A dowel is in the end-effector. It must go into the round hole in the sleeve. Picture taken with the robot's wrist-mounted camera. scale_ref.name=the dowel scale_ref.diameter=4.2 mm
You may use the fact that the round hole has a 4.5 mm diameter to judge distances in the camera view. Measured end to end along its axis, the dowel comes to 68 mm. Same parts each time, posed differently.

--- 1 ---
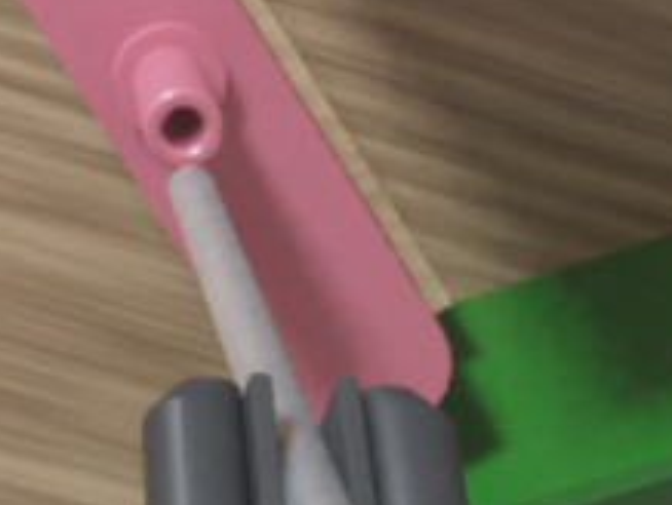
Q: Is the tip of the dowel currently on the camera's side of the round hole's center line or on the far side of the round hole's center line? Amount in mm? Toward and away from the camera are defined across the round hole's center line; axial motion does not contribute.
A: Camera's side, 0.9 mm

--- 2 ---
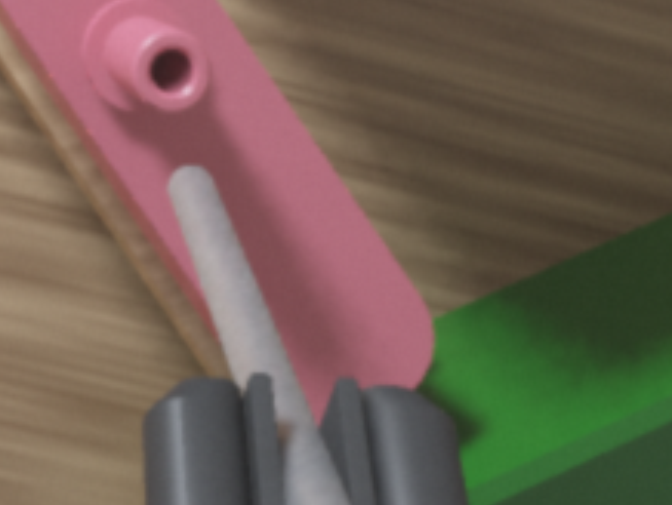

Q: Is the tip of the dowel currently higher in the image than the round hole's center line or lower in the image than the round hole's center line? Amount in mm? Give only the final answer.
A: Lower, 8.4 mm

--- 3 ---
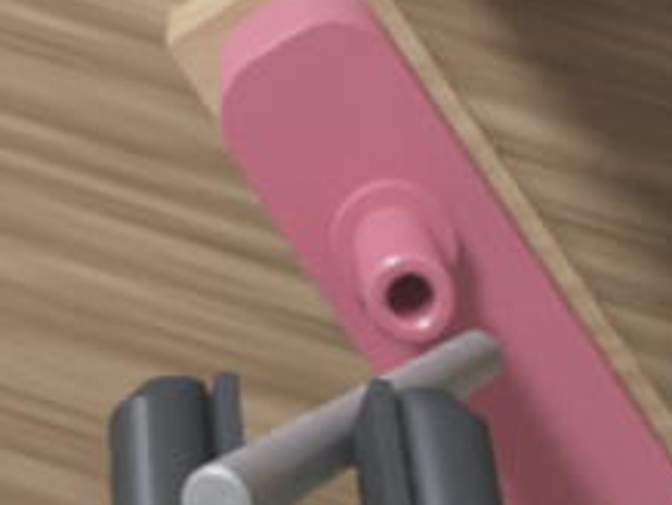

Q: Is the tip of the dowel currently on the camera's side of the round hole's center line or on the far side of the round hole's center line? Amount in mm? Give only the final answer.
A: Far side, 3.8 mm
